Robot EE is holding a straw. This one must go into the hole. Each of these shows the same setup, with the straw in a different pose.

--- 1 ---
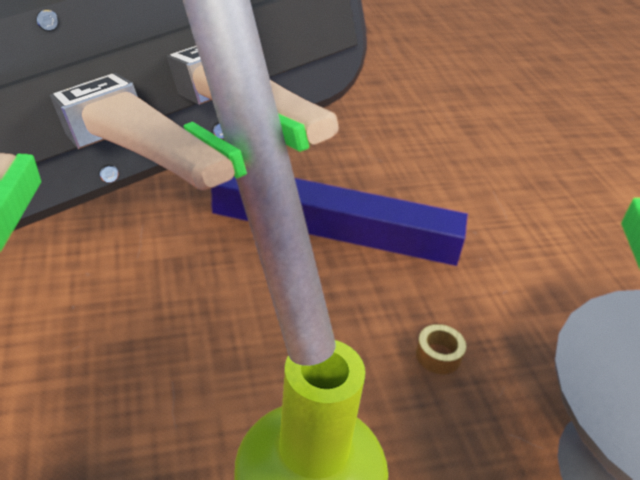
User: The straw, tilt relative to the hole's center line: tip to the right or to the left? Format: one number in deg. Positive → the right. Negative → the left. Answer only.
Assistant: 17
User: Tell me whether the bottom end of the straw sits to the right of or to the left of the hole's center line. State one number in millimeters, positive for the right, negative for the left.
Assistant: -3.4
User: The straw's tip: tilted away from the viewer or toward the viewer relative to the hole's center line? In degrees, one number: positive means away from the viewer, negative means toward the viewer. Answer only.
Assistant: -9

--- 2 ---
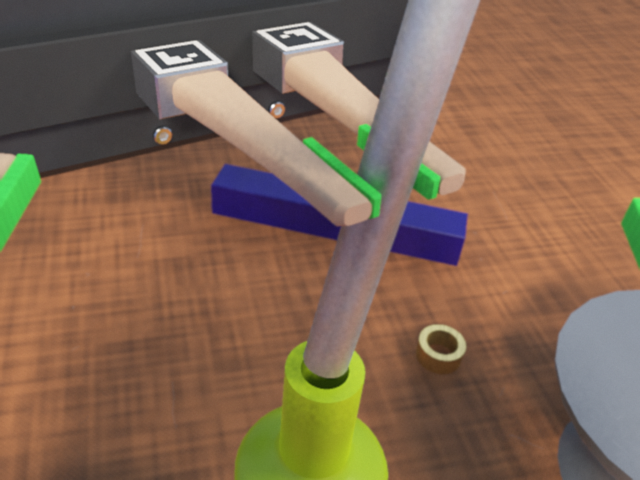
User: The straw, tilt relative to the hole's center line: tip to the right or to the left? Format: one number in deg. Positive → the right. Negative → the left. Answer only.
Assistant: -7
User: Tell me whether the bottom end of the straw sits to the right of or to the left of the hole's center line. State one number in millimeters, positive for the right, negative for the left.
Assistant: -0.1
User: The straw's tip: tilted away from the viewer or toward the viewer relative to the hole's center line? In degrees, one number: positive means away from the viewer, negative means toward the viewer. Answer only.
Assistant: -6

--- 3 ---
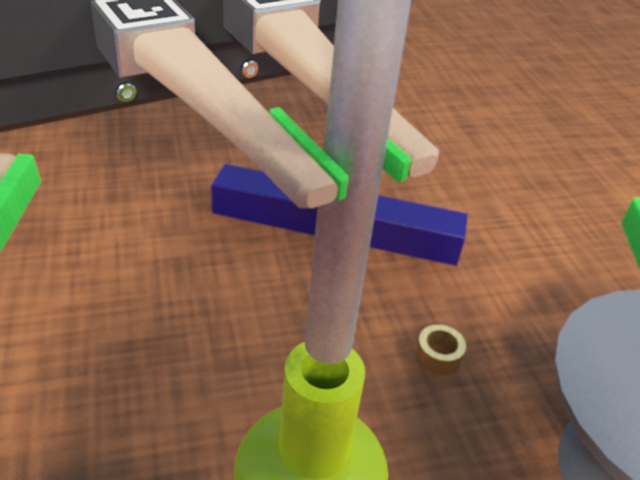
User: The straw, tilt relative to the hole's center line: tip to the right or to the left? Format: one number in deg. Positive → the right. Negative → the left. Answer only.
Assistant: 0
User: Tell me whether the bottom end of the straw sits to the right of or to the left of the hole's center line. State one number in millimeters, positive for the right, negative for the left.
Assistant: 0.0
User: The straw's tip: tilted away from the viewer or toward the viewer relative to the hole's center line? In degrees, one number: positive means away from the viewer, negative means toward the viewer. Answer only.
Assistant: 0

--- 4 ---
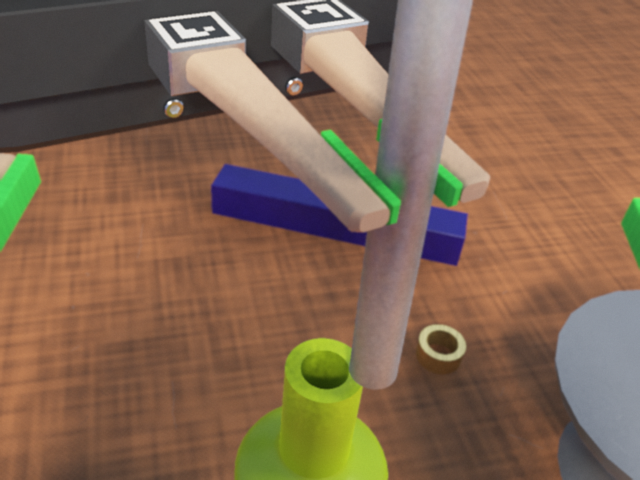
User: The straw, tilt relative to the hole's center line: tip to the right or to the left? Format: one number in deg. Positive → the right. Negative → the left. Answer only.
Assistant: 1
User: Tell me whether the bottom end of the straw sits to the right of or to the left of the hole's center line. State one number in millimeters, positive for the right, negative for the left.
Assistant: 10.3
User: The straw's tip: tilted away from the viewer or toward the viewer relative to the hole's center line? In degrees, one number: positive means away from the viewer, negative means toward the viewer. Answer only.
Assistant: -2

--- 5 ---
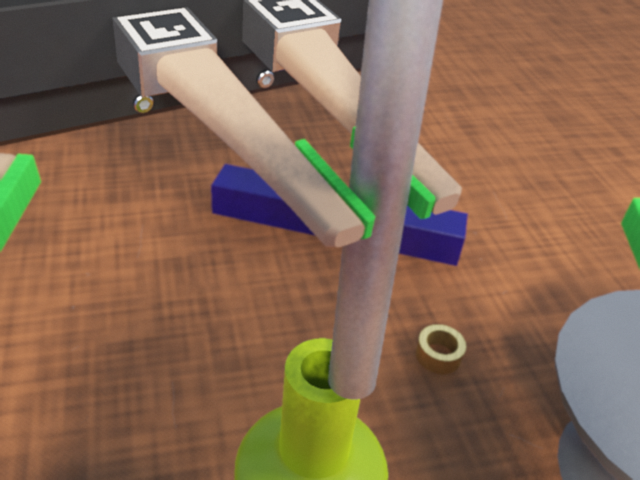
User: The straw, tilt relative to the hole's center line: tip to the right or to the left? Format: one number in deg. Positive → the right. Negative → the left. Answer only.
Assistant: 1
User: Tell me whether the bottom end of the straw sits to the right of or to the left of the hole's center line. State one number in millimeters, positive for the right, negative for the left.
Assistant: 6.2
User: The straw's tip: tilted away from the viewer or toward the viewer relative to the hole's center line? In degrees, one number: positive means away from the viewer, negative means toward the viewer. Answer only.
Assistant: -3

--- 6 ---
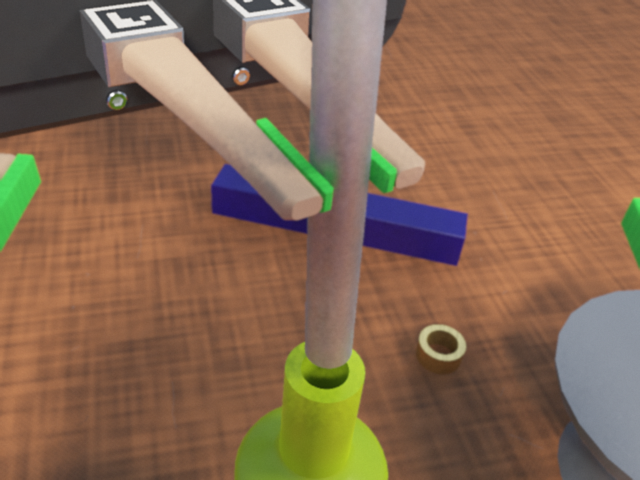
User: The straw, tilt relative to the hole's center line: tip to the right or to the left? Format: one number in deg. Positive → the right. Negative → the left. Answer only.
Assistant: 3
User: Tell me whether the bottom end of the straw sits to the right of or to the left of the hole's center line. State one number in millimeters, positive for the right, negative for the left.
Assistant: 0.1
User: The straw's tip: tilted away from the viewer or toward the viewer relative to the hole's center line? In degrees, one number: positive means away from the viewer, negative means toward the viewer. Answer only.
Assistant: 2

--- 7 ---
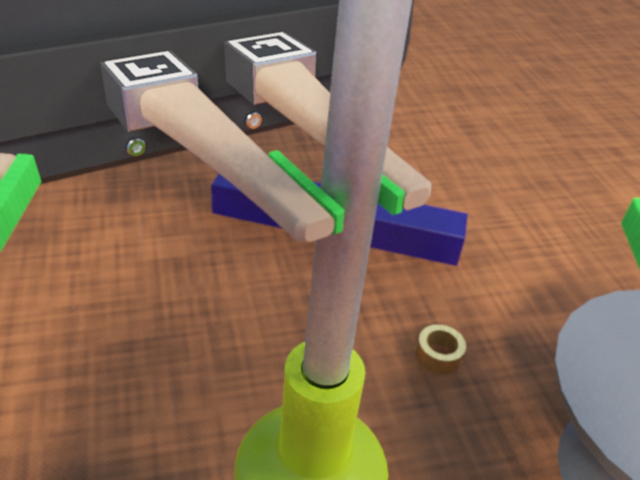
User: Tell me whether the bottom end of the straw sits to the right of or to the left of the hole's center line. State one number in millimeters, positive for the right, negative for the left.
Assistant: 0.1
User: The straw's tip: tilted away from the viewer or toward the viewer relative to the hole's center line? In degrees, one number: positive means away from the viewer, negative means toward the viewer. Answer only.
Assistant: -1
